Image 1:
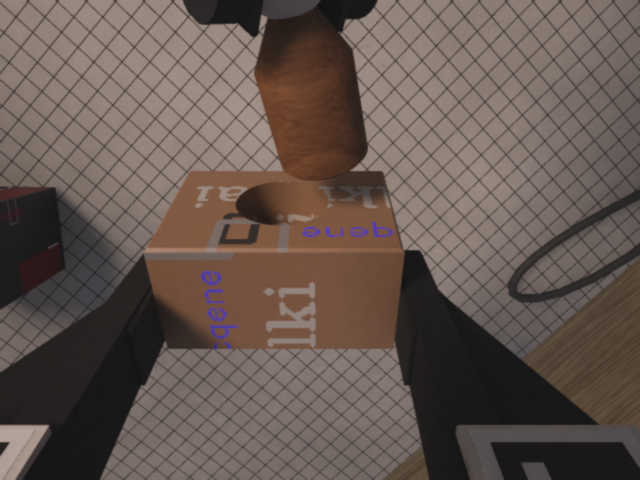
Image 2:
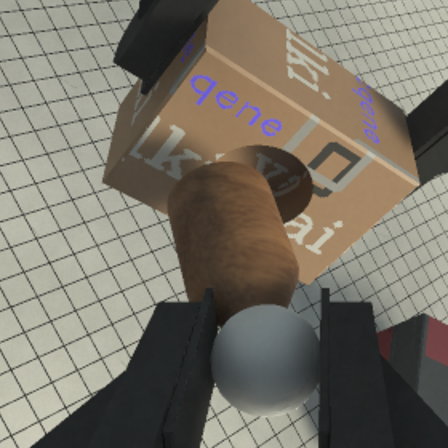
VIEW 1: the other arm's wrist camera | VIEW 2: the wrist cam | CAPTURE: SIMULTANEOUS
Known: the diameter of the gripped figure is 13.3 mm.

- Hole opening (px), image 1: (282, 201)
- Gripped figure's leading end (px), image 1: (324, 157)
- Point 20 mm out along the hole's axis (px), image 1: (275, 73)
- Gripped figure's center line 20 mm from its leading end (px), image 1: (293, 18)
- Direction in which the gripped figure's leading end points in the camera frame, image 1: [0.20, 0.75, 0.63]
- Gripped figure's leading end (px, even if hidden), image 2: (219, 200)
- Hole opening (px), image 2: (259, 188)
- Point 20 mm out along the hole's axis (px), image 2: (259, 294)
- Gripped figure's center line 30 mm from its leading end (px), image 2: (276, 390)
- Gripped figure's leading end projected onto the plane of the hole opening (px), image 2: (221, 162)
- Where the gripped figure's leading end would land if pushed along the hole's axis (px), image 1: (324, 203)
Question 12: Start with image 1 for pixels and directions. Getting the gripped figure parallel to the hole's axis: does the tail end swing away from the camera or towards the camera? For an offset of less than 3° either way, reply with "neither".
Away
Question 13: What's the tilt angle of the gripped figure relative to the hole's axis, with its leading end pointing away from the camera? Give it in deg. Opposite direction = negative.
7
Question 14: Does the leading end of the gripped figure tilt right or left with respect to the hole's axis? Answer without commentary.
Right
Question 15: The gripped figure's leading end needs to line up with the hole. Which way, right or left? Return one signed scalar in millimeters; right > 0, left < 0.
-7
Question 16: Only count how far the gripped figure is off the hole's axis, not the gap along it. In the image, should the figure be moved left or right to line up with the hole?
Left
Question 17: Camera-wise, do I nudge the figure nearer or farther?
farther
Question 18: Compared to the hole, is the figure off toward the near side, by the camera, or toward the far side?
Toward the near side, 1 mm.
